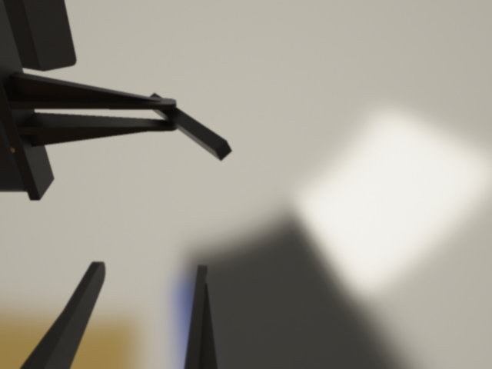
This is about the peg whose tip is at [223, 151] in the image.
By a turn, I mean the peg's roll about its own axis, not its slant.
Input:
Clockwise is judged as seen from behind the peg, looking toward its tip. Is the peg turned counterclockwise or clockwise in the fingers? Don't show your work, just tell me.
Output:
Clockwise
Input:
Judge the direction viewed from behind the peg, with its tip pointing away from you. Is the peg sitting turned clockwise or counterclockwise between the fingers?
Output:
Clockwise
